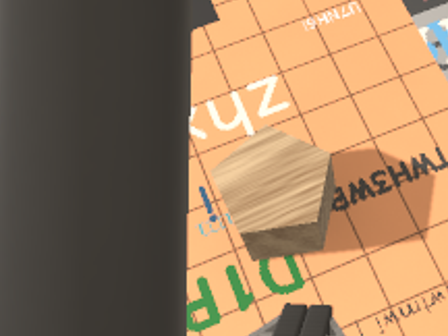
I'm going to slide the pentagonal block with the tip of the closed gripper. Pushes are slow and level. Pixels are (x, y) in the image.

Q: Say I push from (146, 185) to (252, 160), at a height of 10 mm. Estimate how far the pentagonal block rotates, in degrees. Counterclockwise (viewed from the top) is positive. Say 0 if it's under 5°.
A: -19
